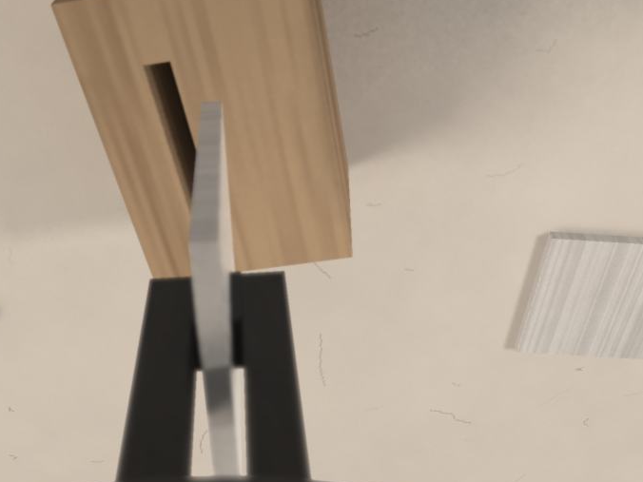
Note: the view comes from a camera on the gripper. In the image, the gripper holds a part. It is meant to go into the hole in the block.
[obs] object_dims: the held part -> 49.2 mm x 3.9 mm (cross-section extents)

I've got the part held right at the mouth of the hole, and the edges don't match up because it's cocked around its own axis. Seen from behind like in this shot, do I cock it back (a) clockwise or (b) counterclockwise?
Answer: b
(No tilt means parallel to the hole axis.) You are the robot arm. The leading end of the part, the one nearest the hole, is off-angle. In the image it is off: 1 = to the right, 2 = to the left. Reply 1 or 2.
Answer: 2
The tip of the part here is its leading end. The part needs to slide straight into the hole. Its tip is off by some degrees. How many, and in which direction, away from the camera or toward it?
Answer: 10 degrees, away from the camera.
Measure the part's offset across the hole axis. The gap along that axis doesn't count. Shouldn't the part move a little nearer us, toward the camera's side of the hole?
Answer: No
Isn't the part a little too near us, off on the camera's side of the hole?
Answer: Yes
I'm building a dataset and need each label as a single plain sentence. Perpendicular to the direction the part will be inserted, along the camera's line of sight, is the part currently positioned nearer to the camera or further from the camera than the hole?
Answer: It is positioned nearer to the camera.
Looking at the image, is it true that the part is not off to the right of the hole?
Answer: No
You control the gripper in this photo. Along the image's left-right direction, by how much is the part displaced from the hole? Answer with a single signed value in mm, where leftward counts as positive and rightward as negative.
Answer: -9.5 mm
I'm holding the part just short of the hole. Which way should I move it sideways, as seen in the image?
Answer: Left.
